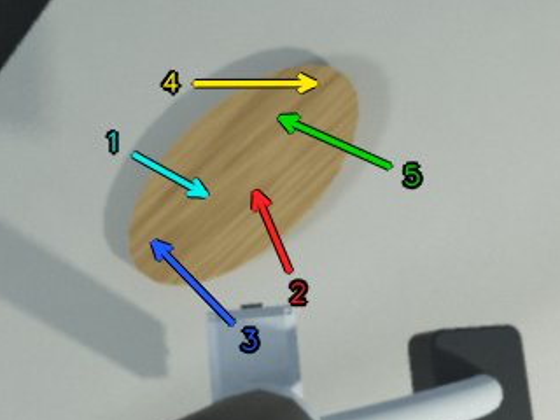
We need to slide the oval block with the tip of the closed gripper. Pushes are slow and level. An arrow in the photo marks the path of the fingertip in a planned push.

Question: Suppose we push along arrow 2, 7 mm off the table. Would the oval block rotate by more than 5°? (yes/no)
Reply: no
